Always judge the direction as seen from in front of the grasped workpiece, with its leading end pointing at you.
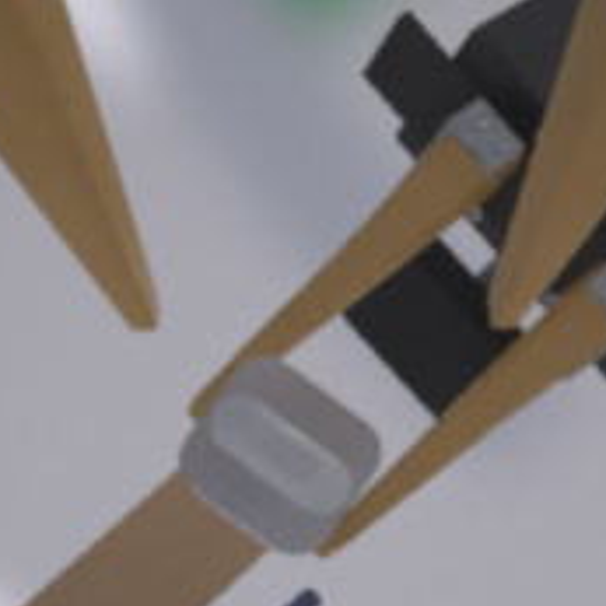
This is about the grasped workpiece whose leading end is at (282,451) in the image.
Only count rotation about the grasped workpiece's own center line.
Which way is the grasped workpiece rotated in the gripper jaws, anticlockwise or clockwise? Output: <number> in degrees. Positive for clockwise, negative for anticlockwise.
-11.2
